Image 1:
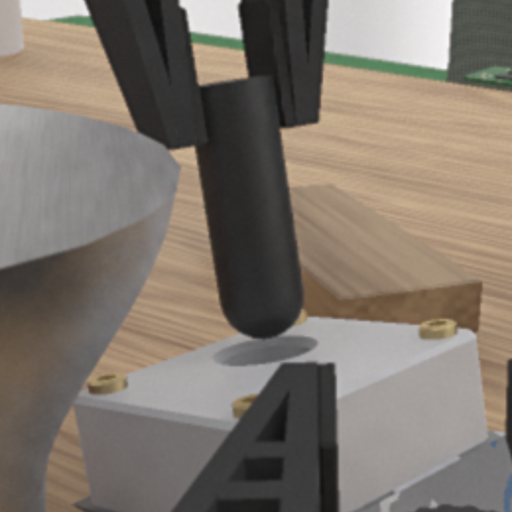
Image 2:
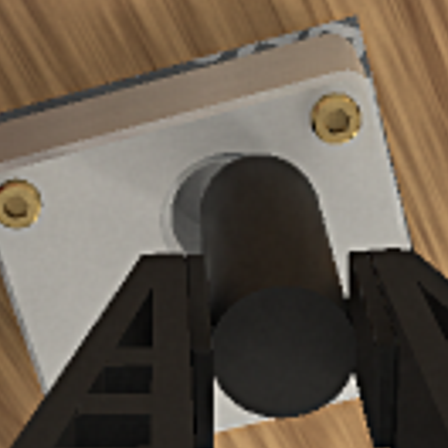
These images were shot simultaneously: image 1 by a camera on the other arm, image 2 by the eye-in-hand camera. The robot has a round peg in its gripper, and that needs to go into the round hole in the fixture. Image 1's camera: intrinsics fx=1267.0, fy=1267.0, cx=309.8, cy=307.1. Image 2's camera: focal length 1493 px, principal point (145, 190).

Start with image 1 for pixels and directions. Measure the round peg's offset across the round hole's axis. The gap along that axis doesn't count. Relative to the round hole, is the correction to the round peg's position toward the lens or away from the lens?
Toward the lens

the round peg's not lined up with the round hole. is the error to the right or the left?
to the right

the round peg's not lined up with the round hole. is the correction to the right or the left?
to the left
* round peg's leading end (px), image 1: (268, 337)
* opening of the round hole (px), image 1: (264, 350)
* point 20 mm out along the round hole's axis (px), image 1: (247, 238)
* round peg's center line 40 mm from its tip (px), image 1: (233, 113)
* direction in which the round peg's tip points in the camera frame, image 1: [0.14, 0.97, 0.21]
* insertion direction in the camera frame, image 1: [0.14, 0.97, 0.21]
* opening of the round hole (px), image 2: (231, 220)
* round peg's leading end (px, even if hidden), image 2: (256, 192)
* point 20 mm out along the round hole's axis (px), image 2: (238, 283)
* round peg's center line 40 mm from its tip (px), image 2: (279, 329)
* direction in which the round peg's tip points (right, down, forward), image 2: [0.01, -0.36, 0.93]
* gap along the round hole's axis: 1.1 mm
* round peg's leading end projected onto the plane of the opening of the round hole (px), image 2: (255, 189)
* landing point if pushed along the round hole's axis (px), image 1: (269, 342)
